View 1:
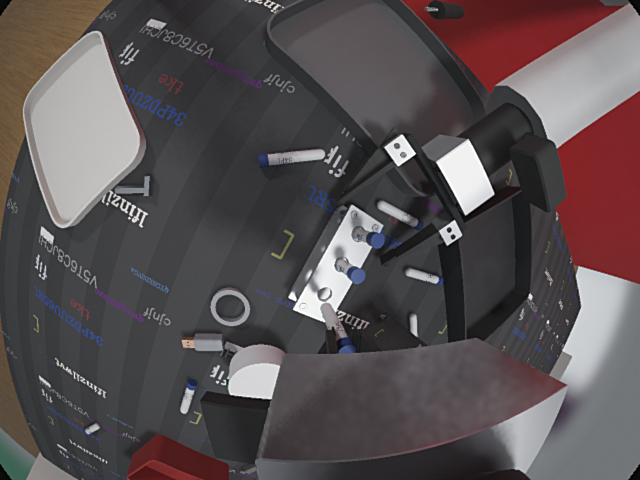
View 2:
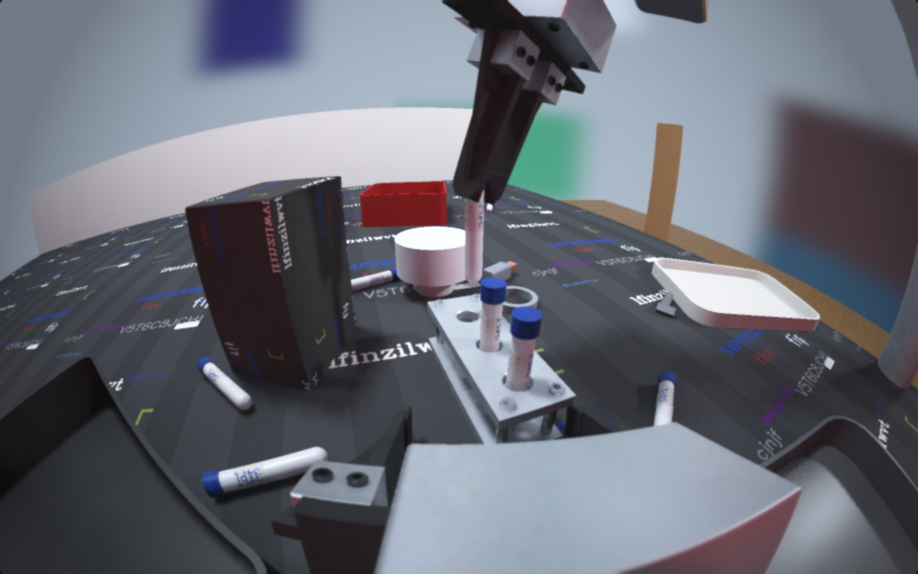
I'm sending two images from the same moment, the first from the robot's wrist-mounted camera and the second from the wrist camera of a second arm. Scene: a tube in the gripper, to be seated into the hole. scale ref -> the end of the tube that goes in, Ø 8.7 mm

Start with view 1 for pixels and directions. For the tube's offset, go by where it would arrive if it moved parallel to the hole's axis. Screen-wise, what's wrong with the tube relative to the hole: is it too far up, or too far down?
It's too far down on the screen.
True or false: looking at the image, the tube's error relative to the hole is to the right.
False
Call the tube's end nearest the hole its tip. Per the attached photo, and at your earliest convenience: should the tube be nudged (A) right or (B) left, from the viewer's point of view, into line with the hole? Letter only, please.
A
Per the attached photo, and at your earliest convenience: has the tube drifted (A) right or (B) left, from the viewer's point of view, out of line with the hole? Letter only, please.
B
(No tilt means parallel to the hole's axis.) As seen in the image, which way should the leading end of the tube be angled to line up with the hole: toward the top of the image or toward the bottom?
bottom
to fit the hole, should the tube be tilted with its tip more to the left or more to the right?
left
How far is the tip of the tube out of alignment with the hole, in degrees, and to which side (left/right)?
4 degrees, right
